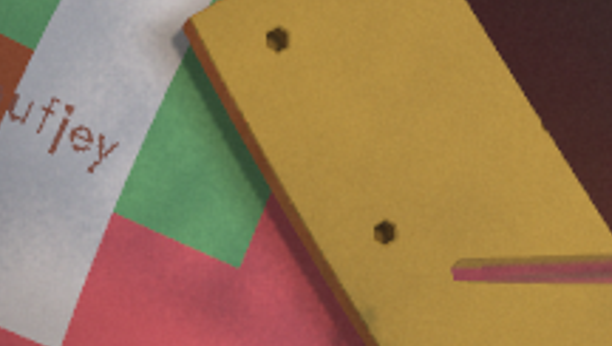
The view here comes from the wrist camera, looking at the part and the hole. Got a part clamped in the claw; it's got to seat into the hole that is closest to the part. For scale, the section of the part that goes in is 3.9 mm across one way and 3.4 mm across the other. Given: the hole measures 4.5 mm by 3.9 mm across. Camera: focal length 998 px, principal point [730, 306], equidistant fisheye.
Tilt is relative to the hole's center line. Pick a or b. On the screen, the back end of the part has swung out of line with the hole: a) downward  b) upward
b

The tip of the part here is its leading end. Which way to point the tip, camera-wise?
Away from the camera.

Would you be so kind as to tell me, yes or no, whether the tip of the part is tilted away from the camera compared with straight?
No

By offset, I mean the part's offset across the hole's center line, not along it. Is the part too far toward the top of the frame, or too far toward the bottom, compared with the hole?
Too far toward the bottom

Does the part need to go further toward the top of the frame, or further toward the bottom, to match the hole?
Further toward the top

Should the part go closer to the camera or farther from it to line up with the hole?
Closer
